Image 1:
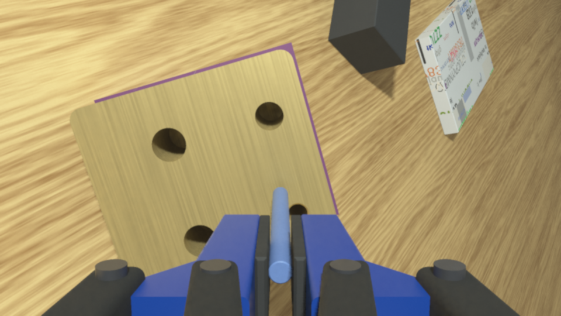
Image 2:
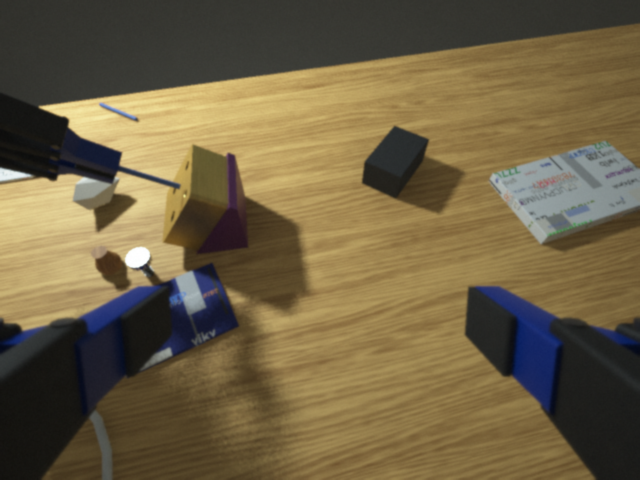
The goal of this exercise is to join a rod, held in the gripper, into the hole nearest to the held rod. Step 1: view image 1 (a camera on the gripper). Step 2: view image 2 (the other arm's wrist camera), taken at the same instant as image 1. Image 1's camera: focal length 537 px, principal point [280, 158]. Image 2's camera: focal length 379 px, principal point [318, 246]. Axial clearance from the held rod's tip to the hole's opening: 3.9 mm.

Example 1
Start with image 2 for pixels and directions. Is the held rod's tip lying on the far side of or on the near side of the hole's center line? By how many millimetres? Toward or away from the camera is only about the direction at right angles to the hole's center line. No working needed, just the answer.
Far side, 8 mm

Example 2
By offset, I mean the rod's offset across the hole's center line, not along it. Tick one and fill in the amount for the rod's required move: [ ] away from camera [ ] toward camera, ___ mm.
Toward camera, 8 mm

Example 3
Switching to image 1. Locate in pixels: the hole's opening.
[297, 214]

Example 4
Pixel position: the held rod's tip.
[280, 194]

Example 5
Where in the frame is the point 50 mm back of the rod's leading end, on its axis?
[280, 253]

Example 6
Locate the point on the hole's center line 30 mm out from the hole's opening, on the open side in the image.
[301, 247]

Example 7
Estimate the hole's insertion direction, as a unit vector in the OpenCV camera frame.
[0.00, -0.18, 0.98]

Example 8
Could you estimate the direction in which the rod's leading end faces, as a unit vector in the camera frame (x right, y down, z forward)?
[0.00, -0.18, 0.98]

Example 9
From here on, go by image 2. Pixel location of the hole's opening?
[185, 193]

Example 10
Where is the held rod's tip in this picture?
[179, 186]

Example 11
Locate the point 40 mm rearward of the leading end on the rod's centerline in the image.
[126, 170]

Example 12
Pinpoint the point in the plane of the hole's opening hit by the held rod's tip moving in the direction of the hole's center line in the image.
[184, 188]

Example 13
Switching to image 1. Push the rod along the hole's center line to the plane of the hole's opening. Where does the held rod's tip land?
[280, 191]

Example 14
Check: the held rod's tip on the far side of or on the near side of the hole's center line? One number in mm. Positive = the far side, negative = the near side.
-8
